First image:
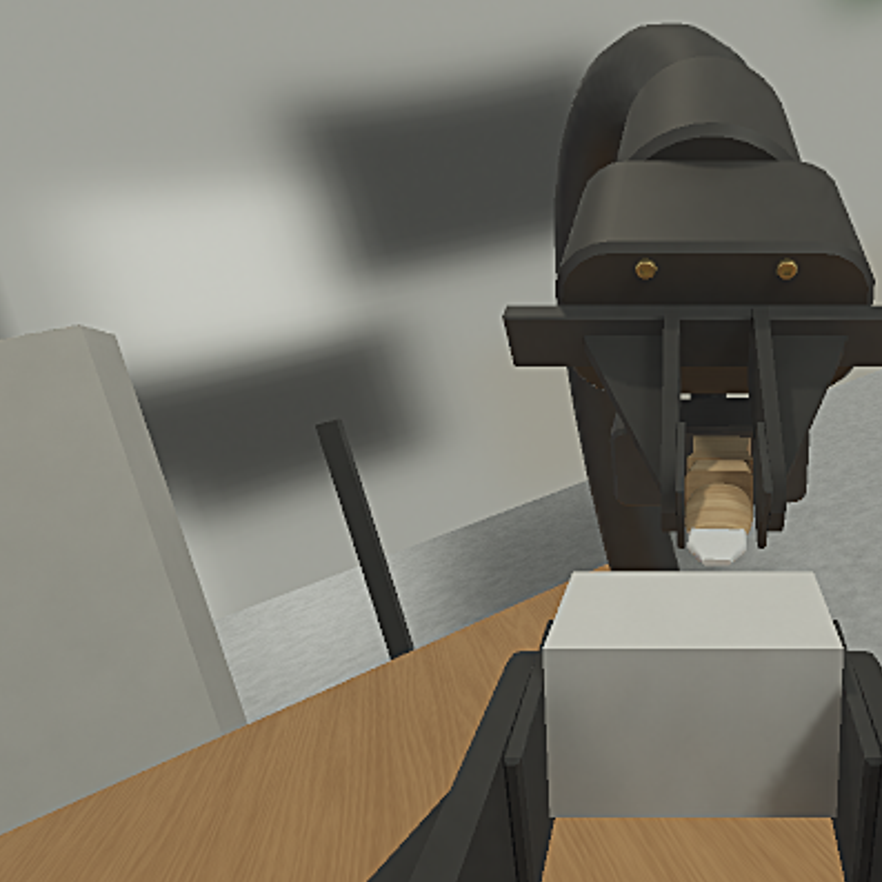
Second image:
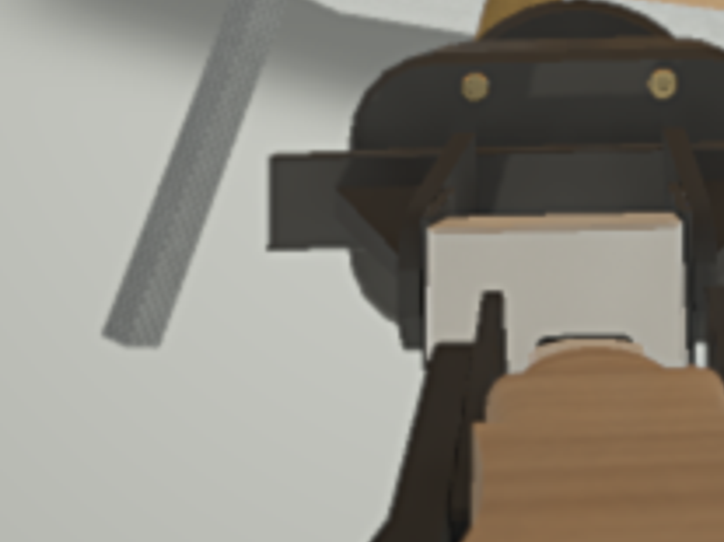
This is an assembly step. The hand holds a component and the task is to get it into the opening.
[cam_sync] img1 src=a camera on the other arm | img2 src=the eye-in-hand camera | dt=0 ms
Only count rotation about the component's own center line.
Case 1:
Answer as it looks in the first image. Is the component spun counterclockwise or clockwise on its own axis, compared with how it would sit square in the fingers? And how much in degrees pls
0°
